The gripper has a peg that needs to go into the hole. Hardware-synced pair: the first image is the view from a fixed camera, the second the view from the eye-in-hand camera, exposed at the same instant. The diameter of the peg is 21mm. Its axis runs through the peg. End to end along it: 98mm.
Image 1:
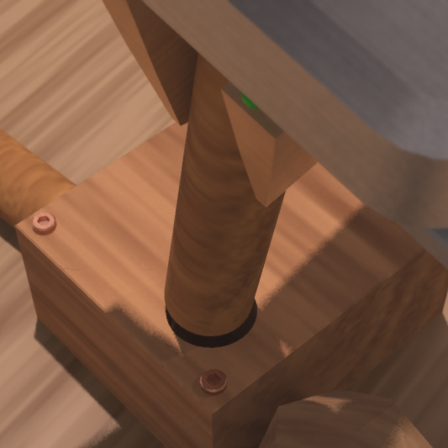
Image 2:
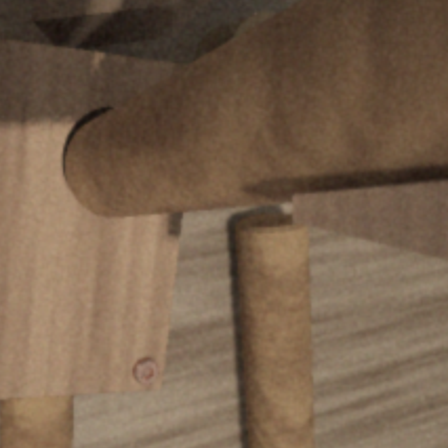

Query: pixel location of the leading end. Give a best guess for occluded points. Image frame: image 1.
(207,299)

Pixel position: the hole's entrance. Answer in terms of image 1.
(211,310)

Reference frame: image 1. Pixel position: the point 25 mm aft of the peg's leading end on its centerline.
(219,244)

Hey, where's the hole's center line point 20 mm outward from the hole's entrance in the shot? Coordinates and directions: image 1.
(209,257)

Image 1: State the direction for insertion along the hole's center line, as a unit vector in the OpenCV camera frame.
[0.05, 0.58, 0.81]

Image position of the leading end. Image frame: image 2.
(110,168)

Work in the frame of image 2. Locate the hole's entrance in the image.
(110,158)

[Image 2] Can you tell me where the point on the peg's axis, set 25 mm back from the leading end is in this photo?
(166,150)

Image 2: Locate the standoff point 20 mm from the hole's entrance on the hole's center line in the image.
(151,165)

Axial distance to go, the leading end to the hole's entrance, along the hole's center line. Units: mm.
1.9 mm

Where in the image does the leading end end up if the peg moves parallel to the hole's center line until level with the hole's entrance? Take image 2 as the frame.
(107,167)

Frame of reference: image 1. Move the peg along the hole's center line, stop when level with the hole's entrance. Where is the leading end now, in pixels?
(208,303)

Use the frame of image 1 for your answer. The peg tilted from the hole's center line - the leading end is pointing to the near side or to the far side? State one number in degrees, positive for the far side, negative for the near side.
+9

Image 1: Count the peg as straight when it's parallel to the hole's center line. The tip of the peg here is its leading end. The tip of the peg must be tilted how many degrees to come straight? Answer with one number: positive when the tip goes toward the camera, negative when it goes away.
+9°

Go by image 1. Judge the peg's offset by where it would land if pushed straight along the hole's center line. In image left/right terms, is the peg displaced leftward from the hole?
Yes

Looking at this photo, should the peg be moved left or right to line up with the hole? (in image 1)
It should be moved right.

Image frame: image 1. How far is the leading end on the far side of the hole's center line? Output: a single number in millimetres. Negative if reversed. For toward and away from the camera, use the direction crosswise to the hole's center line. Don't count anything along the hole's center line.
+1.9

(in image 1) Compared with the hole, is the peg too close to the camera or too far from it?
Too far

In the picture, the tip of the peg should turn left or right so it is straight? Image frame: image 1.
right

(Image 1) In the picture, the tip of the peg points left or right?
left
